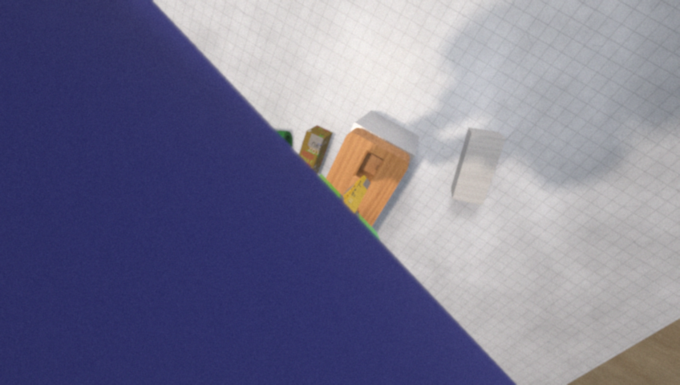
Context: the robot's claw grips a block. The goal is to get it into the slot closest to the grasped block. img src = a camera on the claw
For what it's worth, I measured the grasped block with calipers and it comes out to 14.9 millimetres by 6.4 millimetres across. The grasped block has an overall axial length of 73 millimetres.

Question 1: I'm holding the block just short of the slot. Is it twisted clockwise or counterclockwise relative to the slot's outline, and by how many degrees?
Clockwise, 19.8 degrees.
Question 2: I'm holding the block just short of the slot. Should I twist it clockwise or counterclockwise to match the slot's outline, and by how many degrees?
Counterclockwise, 19.8 degrees.
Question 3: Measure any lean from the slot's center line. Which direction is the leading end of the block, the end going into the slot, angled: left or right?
left
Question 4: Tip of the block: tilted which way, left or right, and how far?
3.2° to the left
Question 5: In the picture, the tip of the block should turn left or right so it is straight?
right
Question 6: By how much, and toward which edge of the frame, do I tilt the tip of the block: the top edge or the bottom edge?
7.1° toward the top edge
